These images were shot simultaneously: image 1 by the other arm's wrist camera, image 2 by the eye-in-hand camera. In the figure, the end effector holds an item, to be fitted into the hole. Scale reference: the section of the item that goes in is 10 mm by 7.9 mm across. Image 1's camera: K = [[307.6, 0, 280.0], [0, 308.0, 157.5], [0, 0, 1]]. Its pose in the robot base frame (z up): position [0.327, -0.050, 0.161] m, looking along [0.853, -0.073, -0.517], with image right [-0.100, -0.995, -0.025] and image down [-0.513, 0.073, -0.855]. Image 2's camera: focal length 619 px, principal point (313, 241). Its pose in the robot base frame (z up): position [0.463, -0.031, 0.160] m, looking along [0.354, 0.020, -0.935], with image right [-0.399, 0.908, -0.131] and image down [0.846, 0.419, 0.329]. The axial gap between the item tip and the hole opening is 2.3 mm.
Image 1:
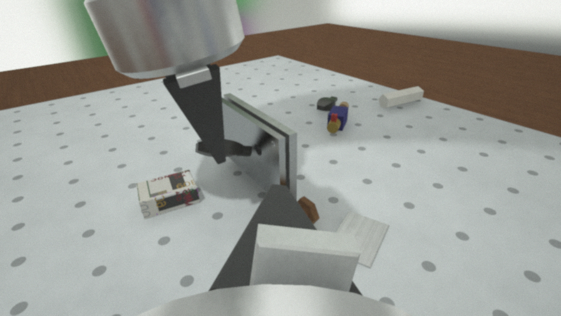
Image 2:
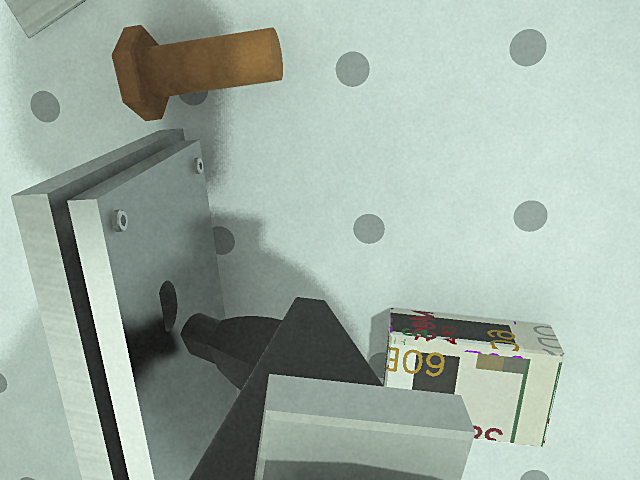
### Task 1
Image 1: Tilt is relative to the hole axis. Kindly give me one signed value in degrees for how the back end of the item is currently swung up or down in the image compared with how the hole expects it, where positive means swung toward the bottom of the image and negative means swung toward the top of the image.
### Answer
-21°

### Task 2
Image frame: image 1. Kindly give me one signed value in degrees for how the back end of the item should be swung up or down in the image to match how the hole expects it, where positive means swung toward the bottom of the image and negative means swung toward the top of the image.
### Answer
+21°
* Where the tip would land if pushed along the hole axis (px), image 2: (181, 333)
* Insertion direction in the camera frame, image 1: [0.82, -0.31, 0.47]
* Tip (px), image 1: (250, 150)
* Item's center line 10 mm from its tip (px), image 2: (229, 348)
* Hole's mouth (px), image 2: (167, 305)

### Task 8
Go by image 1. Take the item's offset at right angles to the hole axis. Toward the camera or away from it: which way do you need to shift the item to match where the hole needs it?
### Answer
Toward

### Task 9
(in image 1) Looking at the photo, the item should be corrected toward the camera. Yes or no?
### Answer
Yes
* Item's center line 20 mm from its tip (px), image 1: (225, 148)
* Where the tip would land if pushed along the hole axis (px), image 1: (252, 149)
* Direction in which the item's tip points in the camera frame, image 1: [0.91, 0.04, 0.42]
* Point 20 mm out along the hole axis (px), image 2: (260, 303)

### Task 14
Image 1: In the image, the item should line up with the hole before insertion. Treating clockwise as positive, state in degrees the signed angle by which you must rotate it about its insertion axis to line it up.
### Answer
+31°

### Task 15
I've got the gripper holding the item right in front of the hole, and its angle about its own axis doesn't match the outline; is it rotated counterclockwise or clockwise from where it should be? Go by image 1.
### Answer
It's rotated 31° counterclockwise from where it should be.

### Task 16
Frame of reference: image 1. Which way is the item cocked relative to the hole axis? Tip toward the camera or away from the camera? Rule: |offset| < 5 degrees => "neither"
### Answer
neither

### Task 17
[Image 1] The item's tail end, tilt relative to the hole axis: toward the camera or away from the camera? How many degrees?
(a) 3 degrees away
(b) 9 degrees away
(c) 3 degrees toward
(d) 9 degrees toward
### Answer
a
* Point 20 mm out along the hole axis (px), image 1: (234, 157)
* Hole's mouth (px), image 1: (258, 149)
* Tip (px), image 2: (191, 333)

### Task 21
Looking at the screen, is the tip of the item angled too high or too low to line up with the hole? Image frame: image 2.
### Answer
Too high
